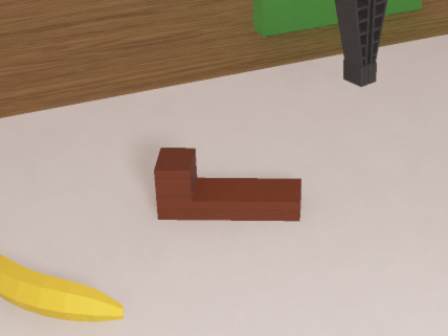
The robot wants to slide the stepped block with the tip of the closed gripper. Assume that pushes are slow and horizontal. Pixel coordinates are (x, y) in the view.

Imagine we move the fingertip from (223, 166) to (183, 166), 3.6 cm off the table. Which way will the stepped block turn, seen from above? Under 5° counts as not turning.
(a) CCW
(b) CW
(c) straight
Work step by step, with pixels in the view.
In the view, it goes mostly left.
The center of mass is at (215, 192). Projected to the push's height, it's at (214, 166).
The push's line passes through the center of mass.
Pushing left, through the center of mass, slides it with almost no turn.
Answer: c
